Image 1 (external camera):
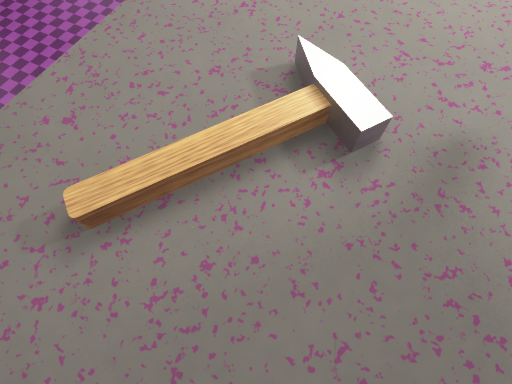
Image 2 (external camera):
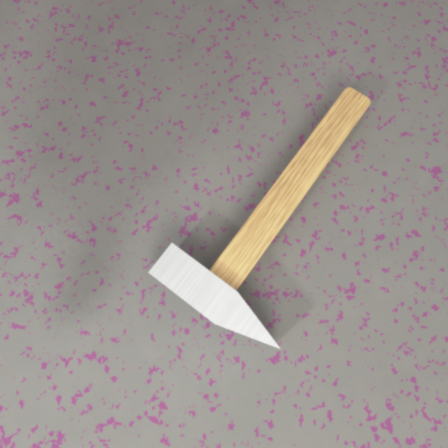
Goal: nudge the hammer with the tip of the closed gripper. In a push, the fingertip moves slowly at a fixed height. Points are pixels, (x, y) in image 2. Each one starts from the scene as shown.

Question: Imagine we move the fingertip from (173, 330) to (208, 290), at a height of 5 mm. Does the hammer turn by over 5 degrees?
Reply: No

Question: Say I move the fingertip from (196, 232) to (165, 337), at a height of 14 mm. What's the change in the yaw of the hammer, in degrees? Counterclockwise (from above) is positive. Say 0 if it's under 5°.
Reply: 65

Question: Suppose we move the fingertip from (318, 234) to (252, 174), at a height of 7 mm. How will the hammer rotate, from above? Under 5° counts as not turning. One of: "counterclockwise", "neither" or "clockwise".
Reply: counterclockwise
